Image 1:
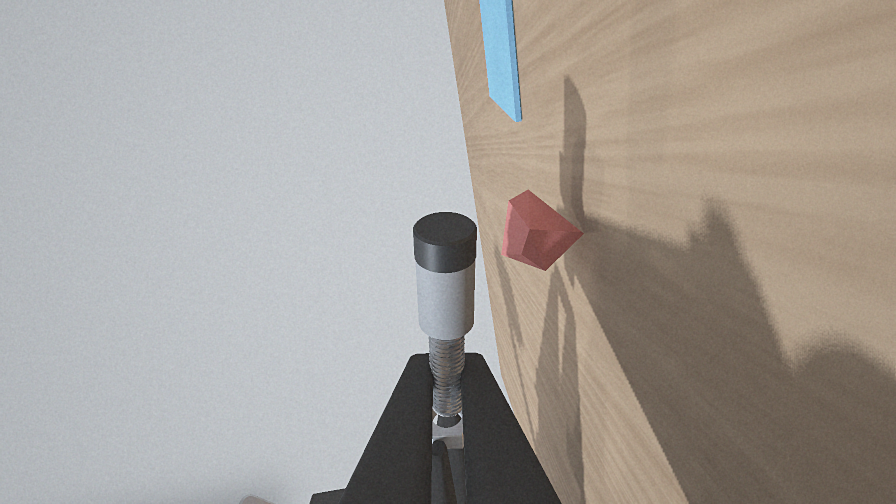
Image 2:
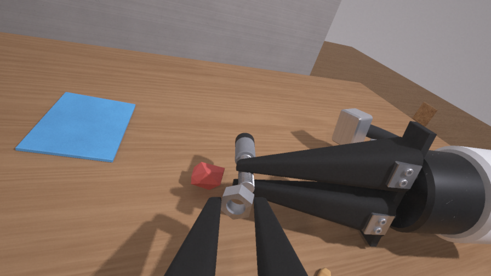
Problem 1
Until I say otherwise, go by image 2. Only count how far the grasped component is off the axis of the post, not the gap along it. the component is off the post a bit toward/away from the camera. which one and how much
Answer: toward, 1 mm

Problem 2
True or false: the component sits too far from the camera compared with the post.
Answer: False

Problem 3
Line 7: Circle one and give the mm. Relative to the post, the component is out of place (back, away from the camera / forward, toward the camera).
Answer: Forward, toward the camera, 1 mm

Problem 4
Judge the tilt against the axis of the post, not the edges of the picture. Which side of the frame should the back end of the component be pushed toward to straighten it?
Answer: Right

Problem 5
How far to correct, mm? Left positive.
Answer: -4 mm

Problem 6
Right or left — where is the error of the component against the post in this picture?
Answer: Left
